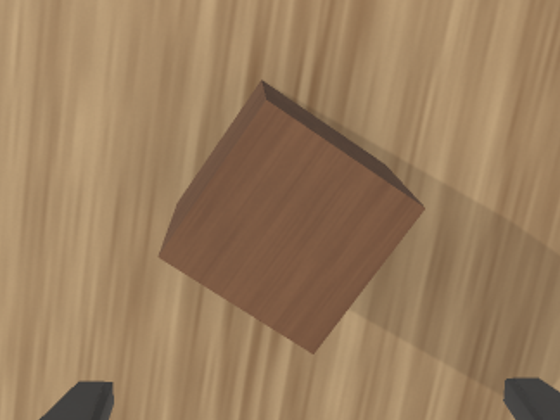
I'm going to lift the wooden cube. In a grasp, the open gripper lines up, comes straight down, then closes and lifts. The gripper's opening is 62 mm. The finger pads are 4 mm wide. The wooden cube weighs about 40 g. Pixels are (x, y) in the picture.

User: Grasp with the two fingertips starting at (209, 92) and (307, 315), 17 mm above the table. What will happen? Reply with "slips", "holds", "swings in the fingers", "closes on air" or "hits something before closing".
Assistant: holds
